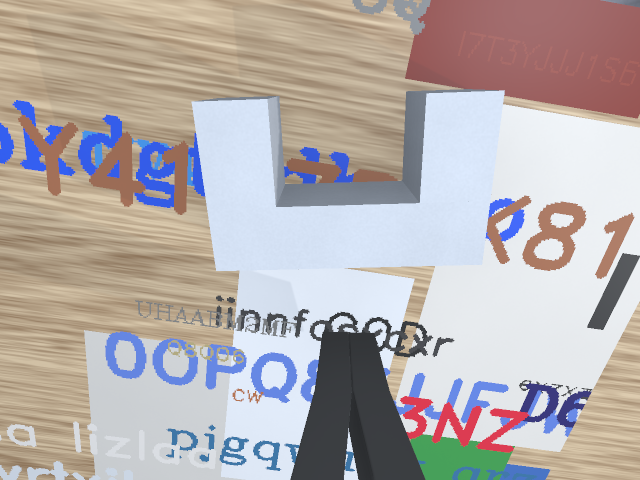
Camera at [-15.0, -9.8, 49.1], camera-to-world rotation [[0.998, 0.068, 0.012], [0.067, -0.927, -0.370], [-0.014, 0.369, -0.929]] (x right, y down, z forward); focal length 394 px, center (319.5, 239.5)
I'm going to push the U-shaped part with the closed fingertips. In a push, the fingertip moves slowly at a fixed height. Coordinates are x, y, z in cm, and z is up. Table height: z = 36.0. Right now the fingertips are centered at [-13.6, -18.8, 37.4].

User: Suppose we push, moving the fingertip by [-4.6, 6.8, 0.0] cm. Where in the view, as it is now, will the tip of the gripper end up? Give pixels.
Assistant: [214, 152]

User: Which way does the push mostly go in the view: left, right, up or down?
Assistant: up

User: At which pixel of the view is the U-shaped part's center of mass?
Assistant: [345, 191]

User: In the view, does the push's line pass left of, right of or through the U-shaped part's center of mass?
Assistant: Left of it

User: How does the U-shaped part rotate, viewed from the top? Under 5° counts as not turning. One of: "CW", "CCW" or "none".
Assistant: CW

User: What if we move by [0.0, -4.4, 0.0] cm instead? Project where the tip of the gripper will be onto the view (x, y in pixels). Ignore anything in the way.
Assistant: [336, 442]

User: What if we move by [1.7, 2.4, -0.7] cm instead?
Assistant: [399, 287]

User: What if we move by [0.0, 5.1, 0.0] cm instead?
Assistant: [362, 218]

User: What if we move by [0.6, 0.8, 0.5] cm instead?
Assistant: [366, 344]
